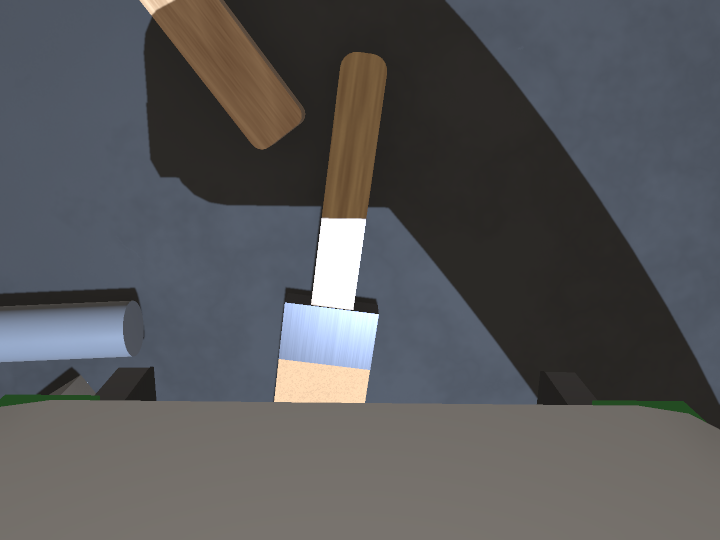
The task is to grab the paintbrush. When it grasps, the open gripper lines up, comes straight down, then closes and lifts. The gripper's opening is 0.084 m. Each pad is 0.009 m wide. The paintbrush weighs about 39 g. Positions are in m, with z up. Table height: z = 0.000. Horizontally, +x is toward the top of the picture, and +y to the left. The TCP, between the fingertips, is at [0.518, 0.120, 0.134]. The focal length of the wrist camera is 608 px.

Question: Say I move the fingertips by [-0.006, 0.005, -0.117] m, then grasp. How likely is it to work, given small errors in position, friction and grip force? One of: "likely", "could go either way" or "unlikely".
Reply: unlikely

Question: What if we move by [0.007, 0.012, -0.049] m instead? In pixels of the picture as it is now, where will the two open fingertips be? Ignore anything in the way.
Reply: [164, 286] and [450, 290]

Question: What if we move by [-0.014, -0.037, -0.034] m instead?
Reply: [330, 376] and [628, 379]
